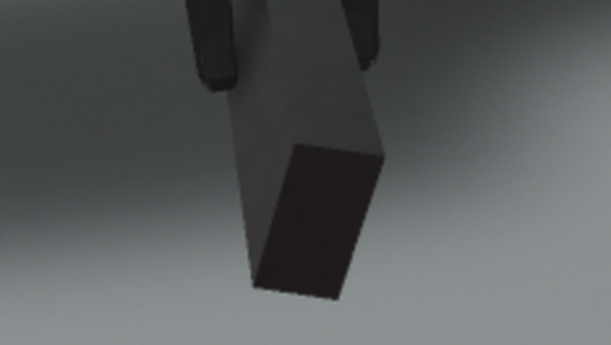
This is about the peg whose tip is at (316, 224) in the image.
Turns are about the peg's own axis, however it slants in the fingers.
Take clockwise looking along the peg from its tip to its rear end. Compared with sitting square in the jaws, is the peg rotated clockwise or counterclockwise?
clockwise
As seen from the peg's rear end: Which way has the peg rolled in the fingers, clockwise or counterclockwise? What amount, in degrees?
counterclockwise, 19°
